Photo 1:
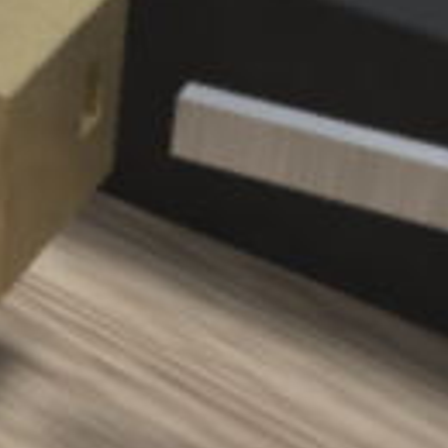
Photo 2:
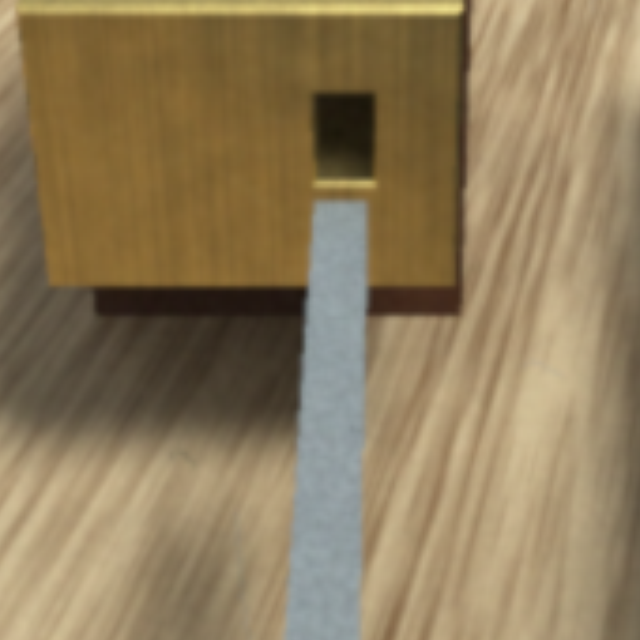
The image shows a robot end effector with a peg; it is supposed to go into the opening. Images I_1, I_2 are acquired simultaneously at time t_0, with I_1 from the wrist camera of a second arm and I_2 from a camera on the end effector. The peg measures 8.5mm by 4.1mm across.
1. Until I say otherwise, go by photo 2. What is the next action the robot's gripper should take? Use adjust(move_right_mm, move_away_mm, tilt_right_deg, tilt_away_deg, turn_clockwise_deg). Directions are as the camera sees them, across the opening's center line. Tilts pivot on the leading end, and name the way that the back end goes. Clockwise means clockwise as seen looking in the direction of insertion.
adjust(0.0, -0.3, 0, 0, 0)
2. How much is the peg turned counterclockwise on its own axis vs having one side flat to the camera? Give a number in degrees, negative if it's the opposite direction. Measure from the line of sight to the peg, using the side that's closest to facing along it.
2
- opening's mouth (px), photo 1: (93, 94)
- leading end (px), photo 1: (180, 118)
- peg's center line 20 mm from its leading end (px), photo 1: (326, 157)
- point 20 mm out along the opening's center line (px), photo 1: (234, 130)
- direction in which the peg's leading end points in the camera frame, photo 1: [-0.88, -0.33, 0.34]
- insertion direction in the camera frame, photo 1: [-0.88, -0.32, 0.34]
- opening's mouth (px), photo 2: (344, 139)
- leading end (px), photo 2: (340, 242)
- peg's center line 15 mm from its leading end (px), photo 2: (334, 397)
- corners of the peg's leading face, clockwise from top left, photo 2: (314, 200), (366, 200), (366, 283), (316, 283)
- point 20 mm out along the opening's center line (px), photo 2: (337, 311)
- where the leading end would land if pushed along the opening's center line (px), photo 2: (344, 142)
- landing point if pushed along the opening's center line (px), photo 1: (92, 96)
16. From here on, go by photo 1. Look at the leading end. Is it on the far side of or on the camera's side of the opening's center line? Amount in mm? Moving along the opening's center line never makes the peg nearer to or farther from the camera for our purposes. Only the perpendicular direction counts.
0.2 mm to the far side
